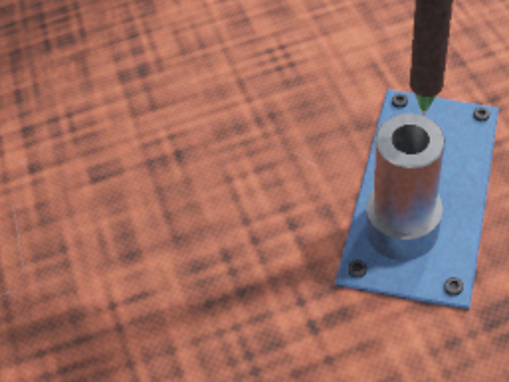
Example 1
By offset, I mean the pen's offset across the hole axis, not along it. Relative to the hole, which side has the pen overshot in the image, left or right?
Right
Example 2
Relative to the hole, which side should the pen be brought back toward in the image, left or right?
Left
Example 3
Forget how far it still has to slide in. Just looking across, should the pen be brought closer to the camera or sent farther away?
closer
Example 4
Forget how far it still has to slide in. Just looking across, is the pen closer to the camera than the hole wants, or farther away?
farther away
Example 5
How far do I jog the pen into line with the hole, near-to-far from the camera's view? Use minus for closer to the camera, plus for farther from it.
-1.4 mm
